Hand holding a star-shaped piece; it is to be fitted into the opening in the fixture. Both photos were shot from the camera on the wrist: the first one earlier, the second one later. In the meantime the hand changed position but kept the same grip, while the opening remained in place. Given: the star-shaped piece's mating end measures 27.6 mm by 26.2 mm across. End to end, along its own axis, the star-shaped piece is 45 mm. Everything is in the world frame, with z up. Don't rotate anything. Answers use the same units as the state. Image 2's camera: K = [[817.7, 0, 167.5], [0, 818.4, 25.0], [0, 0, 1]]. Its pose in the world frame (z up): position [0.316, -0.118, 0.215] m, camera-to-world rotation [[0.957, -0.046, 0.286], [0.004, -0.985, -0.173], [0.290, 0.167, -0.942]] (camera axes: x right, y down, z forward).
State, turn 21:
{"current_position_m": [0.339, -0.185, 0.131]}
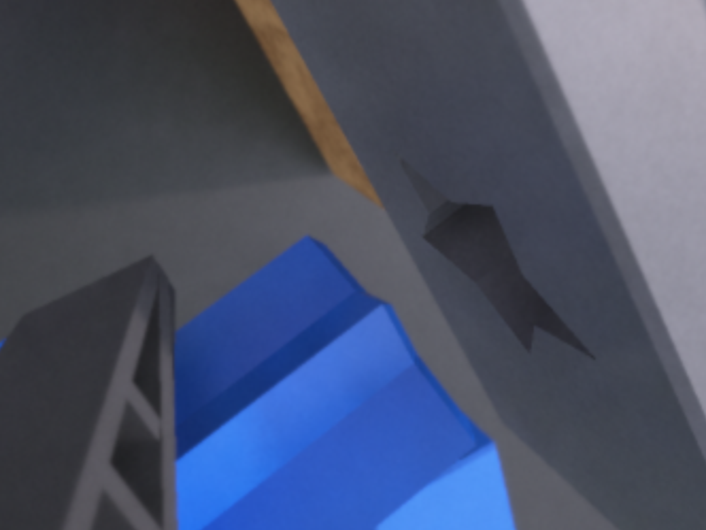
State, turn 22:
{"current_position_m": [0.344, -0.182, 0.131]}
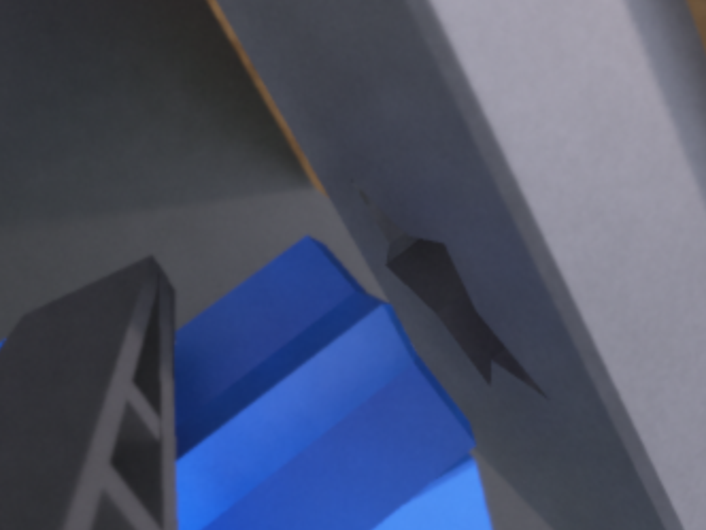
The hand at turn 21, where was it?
[0.339, -0.185, 0.131]
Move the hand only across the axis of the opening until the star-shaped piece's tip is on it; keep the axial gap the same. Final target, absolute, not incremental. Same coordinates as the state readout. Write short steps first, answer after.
Now at [0.344, -0.182, 0.131]
Move by [0.000, 0.000, -0.001]
x: 0.344 + 0.000 = 0.344
y: -0.182 + 0.000 = -0.182
z: 0.131 - 0.001 = 0.130
So: [0.344, -0.182, 0.130]
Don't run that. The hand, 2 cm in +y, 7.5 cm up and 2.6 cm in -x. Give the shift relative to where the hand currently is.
[-0.026, 0.020, 0.075]
